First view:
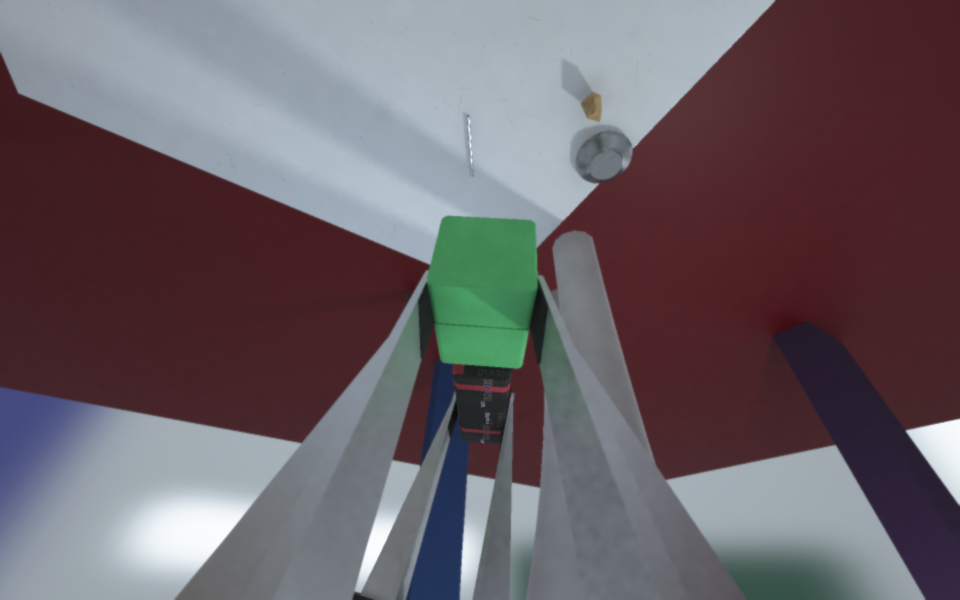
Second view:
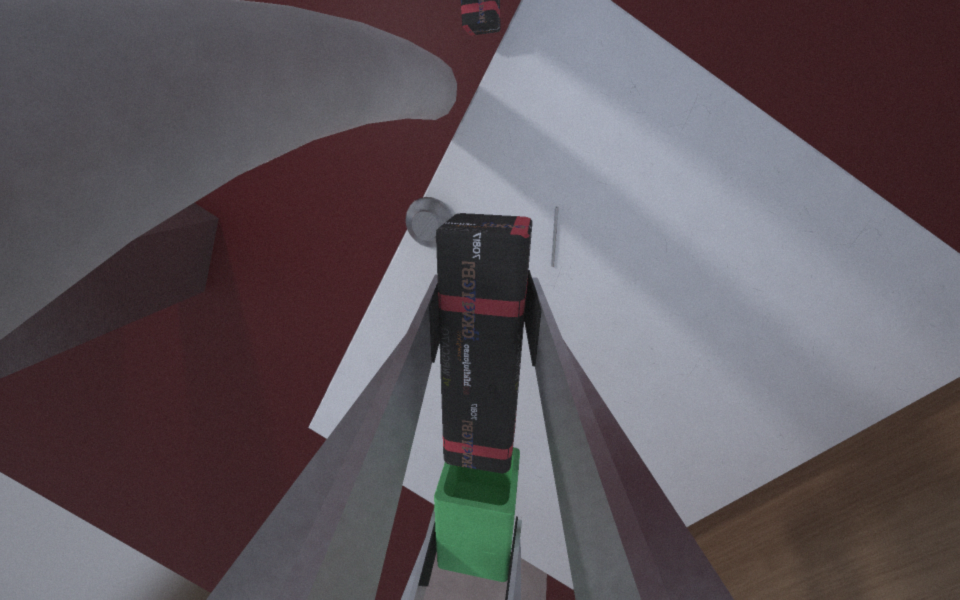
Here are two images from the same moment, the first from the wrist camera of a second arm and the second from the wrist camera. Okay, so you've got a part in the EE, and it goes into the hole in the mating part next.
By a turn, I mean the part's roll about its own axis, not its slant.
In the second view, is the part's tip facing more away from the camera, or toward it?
away
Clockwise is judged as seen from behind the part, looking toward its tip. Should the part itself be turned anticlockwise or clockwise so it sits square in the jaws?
anticlockwise
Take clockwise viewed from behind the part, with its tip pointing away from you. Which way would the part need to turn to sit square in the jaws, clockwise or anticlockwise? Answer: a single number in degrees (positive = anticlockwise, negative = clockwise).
8.4
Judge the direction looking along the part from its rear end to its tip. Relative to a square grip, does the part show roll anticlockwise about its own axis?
no
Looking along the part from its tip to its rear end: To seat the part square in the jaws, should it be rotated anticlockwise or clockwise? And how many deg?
clockwise, 8.4°
